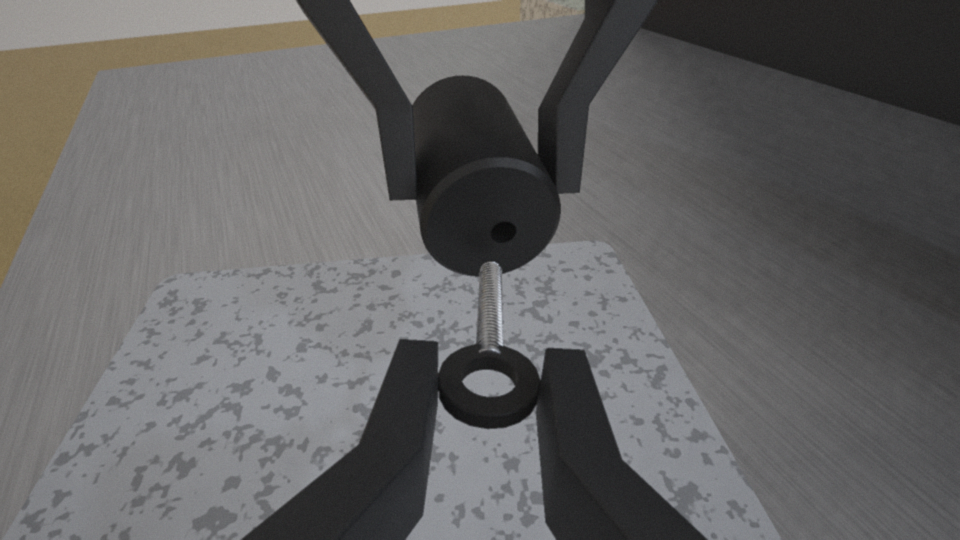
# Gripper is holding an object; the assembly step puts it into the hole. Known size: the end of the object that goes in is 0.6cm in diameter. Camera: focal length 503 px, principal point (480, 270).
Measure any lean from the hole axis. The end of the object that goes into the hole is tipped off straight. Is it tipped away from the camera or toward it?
away

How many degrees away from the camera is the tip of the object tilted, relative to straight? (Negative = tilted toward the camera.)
11°

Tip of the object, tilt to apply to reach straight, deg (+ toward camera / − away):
11°

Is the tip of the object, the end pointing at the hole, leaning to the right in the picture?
Yes

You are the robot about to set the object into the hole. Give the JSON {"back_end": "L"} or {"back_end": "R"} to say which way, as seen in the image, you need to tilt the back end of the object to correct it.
{"back_end": "R"}

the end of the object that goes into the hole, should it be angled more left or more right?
left

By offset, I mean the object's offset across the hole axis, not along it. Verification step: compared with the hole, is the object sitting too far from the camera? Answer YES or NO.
YES

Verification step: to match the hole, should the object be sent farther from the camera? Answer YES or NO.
NO

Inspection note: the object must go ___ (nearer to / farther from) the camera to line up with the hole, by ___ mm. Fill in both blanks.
Nearer to, 6.2 mm

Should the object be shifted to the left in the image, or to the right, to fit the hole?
It should be shifted to the right.

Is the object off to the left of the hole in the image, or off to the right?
It's off to the left.

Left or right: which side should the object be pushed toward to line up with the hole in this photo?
right
